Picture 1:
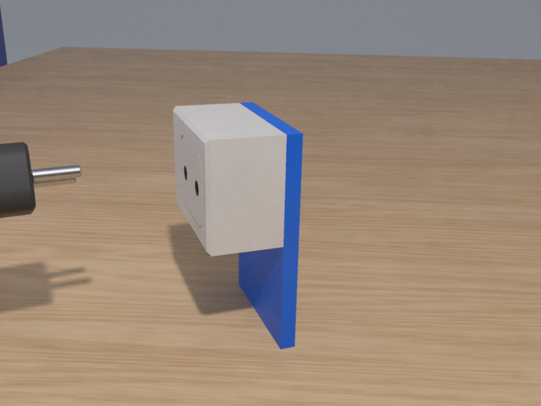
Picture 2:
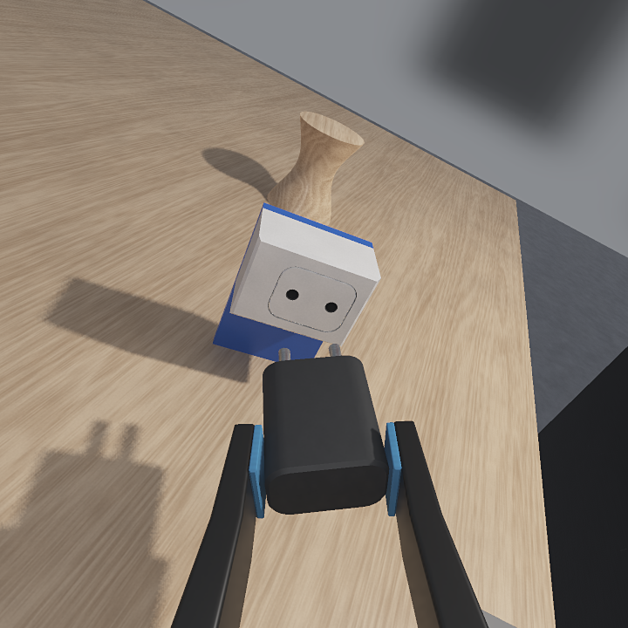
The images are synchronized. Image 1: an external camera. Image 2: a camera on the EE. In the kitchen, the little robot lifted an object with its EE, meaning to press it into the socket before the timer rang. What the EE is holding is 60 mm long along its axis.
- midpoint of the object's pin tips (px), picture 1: (77, 174)
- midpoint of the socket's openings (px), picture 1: (190, 180)
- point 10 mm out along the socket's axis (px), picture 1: (164, 182)
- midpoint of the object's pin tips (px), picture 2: (309, 349)
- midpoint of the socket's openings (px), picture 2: (312, 301)
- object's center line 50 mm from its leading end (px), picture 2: (324, 461)
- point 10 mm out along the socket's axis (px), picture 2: (312, 314)
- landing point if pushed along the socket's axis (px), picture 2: (307, 290)
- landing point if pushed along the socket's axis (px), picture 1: (188, 165)
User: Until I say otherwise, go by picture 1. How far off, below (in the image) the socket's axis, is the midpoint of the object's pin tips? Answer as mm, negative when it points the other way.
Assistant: -5.8
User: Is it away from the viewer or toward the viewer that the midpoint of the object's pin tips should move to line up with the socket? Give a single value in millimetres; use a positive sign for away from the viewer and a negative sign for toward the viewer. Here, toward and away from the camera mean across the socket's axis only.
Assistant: -2.3
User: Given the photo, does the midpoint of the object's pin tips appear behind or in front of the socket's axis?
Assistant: behind
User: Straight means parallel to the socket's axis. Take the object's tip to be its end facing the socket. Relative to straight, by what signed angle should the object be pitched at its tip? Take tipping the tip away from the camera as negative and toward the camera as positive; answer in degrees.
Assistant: +4°
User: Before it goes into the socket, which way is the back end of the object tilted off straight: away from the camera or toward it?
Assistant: The back end is tilted 4° toward the camera.
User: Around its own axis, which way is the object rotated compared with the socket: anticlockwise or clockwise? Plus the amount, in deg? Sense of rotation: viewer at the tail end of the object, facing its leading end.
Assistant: anticlockwise, 24°
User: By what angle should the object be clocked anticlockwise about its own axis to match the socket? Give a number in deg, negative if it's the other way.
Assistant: -24
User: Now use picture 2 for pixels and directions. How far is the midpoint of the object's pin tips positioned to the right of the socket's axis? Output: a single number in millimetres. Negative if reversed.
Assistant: -1.8
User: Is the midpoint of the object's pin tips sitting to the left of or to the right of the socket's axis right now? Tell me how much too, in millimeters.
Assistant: left, 1.8 mm
